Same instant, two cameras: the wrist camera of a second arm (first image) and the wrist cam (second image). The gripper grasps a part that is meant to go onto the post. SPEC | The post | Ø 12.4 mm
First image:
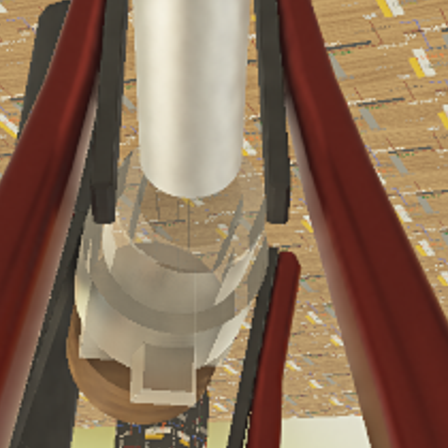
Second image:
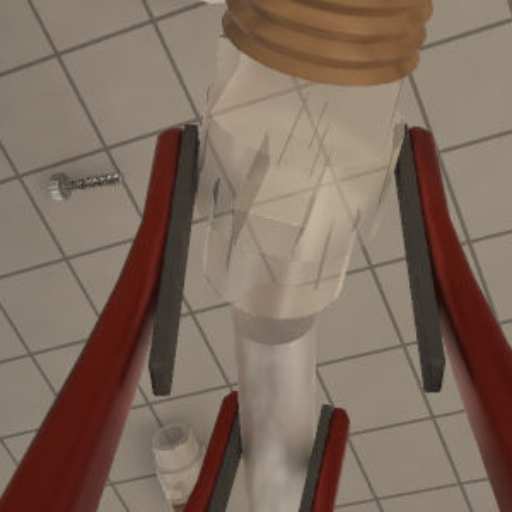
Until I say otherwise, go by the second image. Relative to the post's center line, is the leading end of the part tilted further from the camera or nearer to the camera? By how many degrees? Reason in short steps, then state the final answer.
If it were straight, the part would be seen about 45° from end-on
It's seen about 50° from end-on
Its tail end leans 50 - 45 = 5° further from the camera, so its leading end points nearer to the camera
Final answer: 5° nearer

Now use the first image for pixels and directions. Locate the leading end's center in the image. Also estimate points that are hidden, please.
x=190, y=198

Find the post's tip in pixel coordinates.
x=191, y=155

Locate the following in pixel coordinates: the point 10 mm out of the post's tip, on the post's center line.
x=190, y=204

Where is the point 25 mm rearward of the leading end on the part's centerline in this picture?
x=163, y=282

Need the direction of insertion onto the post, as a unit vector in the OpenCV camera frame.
[0.02, -0.73, -0.68]

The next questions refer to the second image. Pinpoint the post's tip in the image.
x=274, y=312

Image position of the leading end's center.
x=273, y=270

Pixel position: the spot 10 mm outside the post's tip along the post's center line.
x=272, y=264

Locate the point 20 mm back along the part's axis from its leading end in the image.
x=297, y=153

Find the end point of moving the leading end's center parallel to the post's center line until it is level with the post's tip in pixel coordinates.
x=274, y=312

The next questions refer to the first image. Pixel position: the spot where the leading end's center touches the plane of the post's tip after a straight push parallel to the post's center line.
x=191, y=155
